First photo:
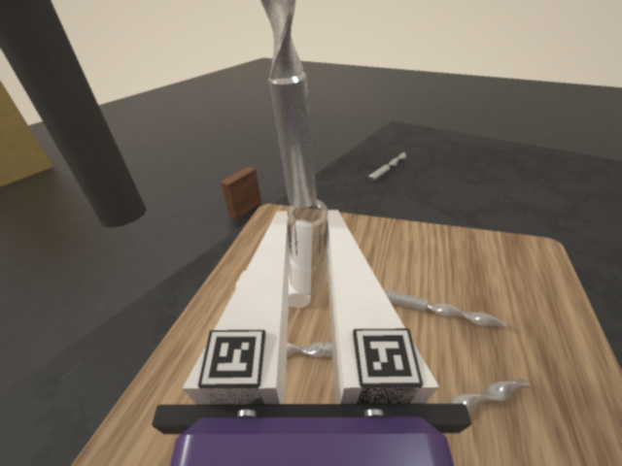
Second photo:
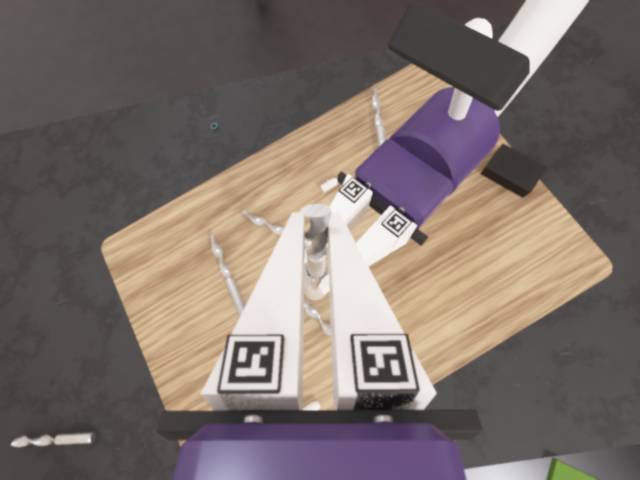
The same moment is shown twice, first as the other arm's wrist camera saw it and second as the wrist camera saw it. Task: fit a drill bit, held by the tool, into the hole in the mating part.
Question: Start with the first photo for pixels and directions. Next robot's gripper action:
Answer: Tilt the drill bit's back end 4 deg right and 5 deg closer to the camera, pivoting on its leading end. Shift the drill bit 2 mm right and 1 mm closer to the camera. Then guide it straight in.
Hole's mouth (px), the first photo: (307, 211)
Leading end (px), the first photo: (302, 201)
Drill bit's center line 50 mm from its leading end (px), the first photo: (287, 80)
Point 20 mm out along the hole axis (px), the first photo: (307, 175)
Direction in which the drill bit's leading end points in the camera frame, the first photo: [0.10, 0.72, 0.69]
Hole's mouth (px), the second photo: (315, 269)
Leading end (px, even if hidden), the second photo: (316, 269)
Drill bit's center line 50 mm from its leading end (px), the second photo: (316, 252)
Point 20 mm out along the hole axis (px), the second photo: (315, 260)
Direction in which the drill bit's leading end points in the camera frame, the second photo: [0.02, 0.28, 0.96]
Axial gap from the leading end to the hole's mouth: 6 mm
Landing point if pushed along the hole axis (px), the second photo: (316, 272)
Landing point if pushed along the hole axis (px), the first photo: (303, 210)
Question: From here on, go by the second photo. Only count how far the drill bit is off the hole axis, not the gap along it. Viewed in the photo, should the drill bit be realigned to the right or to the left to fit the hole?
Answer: Left
